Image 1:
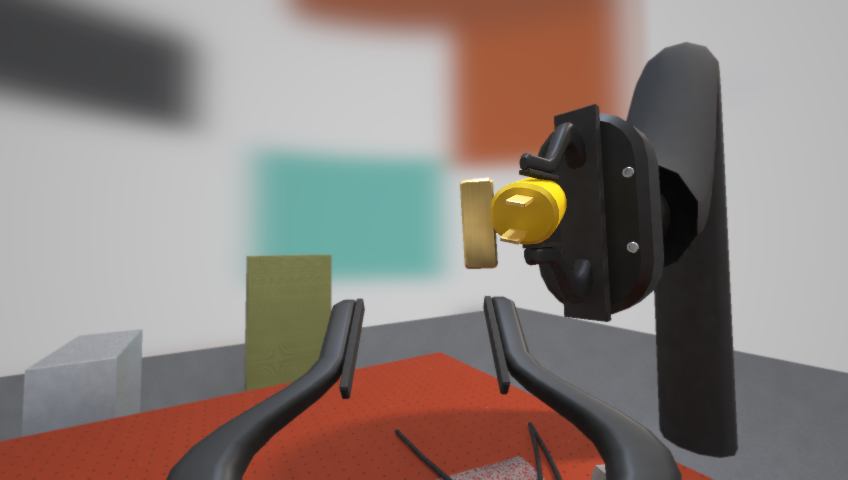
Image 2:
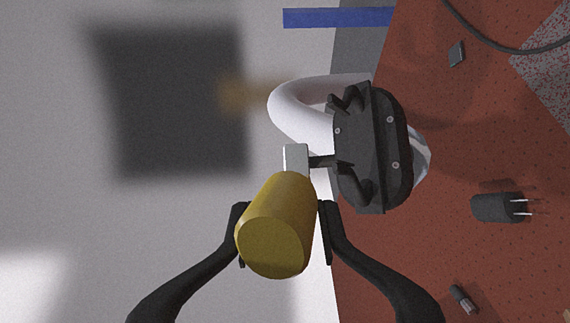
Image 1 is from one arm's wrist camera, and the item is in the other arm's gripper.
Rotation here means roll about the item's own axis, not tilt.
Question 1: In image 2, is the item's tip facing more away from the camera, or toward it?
Away
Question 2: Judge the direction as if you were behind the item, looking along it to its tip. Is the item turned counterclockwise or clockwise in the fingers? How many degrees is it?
15° counterclockwise
